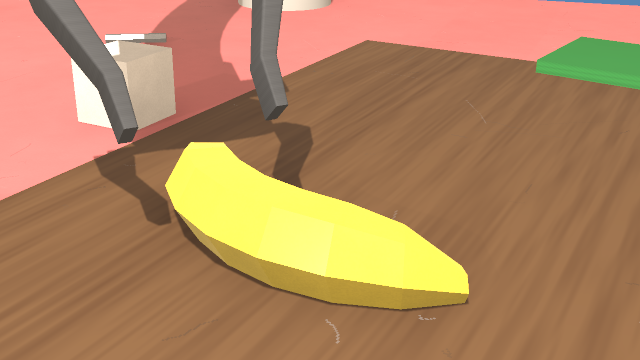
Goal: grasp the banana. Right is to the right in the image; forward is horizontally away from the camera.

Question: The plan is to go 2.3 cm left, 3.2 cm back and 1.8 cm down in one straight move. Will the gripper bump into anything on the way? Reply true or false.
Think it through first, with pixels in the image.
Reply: Path of the gripper's tip: (205, 123) to (125, 207)
Height above the table: 4.3 cm to 2.4 cm
After 2.2 cm, a finger hits the banana at (233, 158).
Answer: true
